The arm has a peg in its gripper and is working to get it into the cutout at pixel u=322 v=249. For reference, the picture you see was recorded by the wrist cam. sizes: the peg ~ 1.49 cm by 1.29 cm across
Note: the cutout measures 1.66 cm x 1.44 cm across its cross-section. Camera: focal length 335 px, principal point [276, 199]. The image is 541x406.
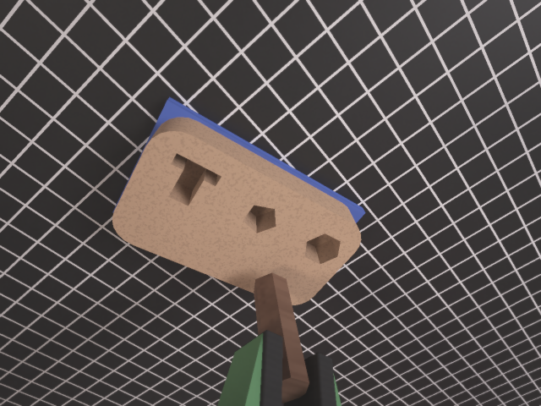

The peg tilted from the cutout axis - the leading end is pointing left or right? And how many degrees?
Left, 3°

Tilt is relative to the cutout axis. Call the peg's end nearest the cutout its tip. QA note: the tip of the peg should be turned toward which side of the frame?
Right

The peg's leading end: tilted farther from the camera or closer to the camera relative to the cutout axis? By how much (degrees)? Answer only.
Closer, 3°

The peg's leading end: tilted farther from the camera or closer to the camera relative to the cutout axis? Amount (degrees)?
Closer, 3°

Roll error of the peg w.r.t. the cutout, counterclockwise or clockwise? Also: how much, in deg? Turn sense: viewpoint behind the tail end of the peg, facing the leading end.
Clockwise, 4°

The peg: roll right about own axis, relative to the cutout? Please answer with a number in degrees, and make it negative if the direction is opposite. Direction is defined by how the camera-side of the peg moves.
+4

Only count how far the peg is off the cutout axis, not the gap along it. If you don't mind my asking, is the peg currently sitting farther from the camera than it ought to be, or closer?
farther

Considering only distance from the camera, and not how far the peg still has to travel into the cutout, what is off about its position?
It is too far from the camera
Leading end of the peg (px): [269, 285]
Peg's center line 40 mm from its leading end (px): [285, 380]
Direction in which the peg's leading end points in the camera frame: [-0.14, -0.54, 0.83]
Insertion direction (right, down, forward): [-0.08, -0.51, 0.86]
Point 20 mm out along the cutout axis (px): [332, 283]
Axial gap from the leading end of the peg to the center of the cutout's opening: 7.5 mm
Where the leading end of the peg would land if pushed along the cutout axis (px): [268, 272]
